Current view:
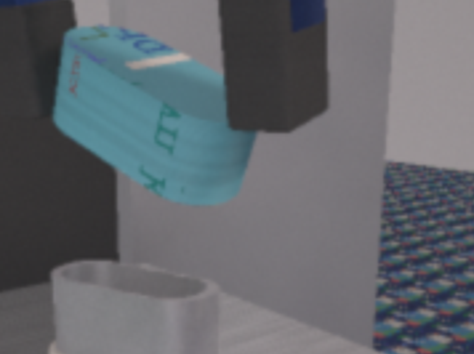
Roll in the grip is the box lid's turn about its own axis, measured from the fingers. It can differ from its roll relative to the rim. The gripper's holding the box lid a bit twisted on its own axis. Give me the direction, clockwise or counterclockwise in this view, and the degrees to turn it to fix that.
Counterclockwise, 8°

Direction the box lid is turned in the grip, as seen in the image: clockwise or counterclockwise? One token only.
clockwise

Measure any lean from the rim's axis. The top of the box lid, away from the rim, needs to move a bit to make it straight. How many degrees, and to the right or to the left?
12° to the left

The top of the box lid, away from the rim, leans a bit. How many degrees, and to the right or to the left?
12° to the right

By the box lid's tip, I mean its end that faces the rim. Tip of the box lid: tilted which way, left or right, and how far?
12° to the left

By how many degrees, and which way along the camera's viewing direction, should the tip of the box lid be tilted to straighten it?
20° toward the camera

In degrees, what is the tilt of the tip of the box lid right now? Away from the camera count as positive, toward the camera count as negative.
+20°

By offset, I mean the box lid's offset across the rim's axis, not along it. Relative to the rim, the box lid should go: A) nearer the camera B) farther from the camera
A

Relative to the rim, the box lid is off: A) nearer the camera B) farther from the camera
B

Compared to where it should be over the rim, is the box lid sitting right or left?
right

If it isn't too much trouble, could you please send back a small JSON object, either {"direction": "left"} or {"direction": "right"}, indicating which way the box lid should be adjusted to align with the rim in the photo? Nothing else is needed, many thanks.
{"direction": "left"}

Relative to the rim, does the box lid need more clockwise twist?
No.

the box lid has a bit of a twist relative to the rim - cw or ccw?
cw
